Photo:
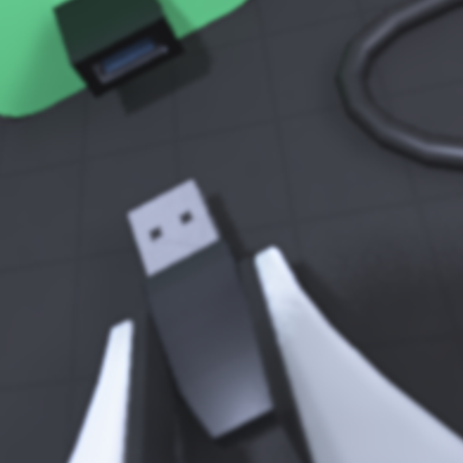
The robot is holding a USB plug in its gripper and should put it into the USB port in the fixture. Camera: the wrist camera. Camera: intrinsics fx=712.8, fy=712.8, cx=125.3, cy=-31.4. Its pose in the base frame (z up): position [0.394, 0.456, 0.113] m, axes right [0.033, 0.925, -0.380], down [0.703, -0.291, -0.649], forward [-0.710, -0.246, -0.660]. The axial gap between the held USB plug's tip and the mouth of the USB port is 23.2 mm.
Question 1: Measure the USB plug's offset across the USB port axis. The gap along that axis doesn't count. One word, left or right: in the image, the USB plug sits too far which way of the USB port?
left

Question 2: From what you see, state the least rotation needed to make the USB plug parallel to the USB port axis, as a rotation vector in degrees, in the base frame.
[-1, 2, -1]

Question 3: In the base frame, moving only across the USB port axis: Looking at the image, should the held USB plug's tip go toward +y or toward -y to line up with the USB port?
+y

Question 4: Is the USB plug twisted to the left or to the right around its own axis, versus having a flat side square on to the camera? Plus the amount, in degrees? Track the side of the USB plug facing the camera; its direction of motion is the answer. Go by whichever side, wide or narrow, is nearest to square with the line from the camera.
10.6° left

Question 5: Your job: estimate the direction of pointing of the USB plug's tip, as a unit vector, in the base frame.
[-0.96, -0.28, -0.04]

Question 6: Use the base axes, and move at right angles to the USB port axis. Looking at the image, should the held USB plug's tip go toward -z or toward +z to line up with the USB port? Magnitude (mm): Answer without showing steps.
8.7 mm +z

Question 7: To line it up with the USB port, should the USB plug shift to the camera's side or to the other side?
the camera's side

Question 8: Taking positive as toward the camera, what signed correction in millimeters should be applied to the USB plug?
+9.3 mm

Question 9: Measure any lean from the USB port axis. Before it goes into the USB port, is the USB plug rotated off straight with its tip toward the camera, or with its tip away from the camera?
It's rotated with its tip away from the camera.

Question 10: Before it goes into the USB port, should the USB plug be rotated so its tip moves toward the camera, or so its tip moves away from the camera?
It should be rotated so its tip moves toward the camera.
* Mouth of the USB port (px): [129, 58]
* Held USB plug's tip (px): [164, 202]
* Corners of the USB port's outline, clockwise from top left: [91, 67], [155, 33], [165, 50], [103, 83]
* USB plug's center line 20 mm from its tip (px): [209, 319]
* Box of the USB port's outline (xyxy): [91, 33, 165, 83]
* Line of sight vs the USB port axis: 48.1°
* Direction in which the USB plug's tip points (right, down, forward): [-0.27, -0.57, 0.78]
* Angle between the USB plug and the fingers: 37.9°
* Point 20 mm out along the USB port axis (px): [165, 147]
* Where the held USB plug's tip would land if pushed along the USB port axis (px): [125, 96]
